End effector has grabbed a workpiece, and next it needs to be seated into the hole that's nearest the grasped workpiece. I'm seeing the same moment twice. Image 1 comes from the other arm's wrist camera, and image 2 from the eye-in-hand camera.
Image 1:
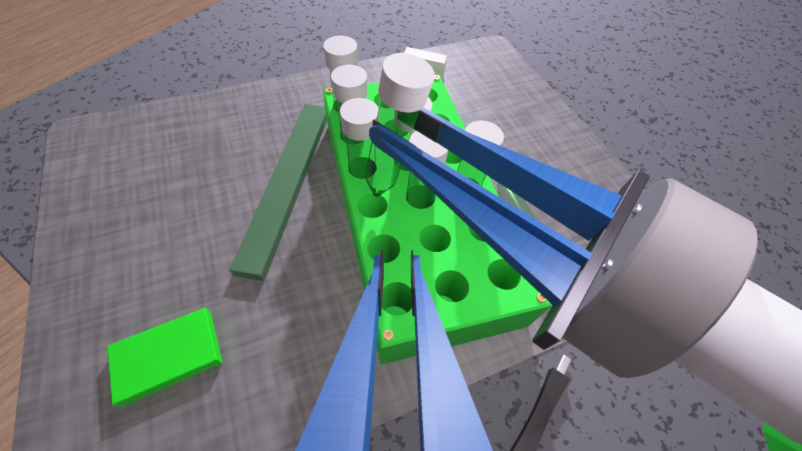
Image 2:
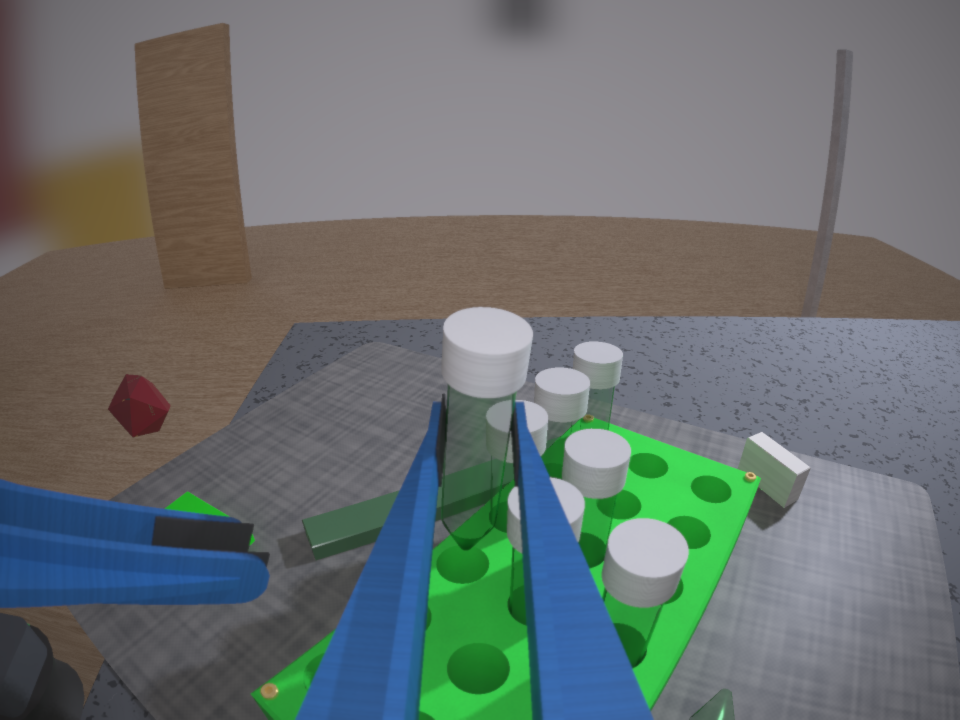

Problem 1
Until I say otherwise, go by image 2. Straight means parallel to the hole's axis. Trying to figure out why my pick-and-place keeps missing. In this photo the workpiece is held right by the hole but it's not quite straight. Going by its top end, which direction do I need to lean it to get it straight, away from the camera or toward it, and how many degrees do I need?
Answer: Away from the camera, 8°
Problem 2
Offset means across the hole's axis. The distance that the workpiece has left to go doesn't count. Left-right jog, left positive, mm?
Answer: 1.4 mm
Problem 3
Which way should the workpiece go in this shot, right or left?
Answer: It should go left.
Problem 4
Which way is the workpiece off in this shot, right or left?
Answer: It's off to the right.
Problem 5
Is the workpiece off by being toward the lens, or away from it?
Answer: Toward the lens, 2.5 mm.
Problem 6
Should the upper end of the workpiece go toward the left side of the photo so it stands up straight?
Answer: Yes
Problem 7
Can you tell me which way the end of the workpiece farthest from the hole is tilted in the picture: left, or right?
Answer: Right
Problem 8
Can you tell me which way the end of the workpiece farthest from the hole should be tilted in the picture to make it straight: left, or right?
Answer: Left
